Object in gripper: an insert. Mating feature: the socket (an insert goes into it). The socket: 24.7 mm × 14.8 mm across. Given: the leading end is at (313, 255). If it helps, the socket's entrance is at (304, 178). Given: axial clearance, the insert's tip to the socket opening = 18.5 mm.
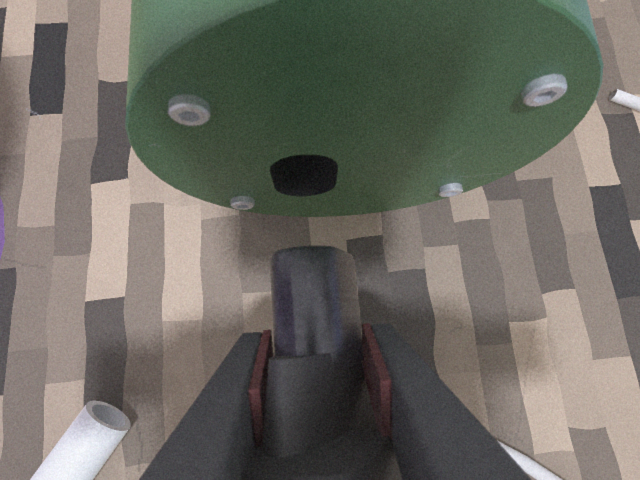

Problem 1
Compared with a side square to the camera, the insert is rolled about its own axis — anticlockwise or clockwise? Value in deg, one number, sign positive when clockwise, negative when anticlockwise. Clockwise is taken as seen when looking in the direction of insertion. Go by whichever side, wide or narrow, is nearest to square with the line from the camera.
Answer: -21

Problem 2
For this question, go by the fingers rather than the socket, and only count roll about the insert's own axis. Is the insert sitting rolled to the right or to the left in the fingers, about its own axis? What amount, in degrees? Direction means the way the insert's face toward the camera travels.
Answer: Left, 22°

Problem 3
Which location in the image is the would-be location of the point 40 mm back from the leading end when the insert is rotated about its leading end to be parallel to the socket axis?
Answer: (327, 462)

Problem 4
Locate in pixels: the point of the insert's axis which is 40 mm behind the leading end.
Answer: (330, 461)

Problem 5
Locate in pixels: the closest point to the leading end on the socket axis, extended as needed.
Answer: (309, 257)

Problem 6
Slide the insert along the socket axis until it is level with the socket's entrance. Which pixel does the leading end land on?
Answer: (308, 174)

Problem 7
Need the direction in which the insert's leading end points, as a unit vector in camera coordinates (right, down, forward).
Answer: [-0.08, -0.97, 0.21]

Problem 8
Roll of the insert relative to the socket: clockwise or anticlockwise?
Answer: Anticlockwise

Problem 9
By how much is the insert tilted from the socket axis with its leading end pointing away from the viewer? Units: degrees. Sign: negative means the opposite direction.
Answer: -1

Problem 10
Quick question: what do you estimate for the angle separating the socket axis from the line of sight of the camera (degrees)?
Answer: 68°

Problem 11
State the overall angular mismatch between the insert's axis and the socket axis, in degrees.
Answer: 1°
